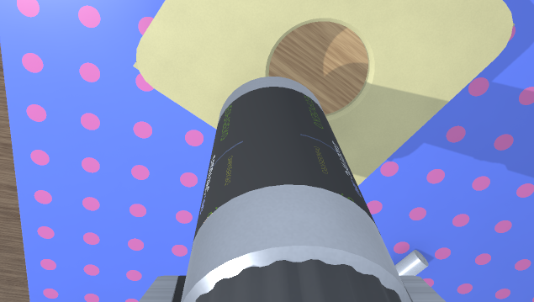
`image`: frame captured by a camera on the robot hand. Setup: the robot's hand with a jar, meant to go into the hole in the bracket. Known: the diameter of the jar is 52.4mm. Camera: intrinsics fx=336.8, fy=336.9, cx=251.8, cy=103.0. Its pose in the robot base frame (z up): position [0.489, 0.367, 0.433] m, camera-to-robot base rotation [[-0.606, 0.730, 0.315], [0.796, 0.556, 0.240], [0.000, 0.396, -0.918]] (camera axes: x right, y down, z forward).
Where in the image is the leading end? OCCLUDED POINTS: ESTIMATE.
[271, 124]

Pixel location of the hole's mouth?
[319, 73]

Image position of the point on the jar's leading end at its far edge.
[284, 163]

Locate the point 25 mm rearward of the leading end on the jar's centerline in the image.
[274, 150]

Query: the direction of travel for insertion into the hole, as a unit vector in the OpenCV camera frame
[0.00, -0.40, 0.92]

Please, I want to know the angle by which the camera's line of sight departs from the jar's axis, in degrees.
27

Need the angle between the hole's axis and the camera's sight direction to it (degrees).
21

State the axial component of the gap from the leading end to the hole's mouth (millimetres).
20.6

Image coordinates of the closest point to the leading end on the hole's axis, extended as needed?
[327, 87]

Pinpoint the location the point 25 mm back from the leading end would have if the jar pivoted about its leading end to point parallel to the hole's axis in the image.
[274, 150]

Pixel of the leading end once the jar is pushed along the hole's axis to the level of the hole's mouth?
[269, 107]

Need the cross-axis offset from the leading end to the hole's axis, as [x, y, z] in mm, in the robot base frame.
[-32.1, 9.0, 0.0]

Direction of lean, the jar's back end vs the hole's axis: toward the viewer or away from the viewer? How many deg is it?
0°

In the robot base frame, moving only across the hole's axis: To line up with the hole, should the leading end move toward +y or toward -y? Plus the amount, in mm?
9.0 mm +y

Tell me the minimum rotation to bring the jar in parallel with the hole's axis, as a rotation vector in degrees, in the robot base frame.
[0, 0, 0]

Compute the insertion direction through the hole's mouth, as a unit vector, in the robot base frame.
[0.00, 0.00, -1.00]

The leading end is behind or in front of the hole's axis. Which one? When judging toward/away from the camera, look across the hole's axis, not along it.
Behind

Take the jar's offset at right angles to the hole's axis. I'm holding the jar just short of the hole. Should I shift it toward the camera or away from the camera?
I should shift it toward the camera.
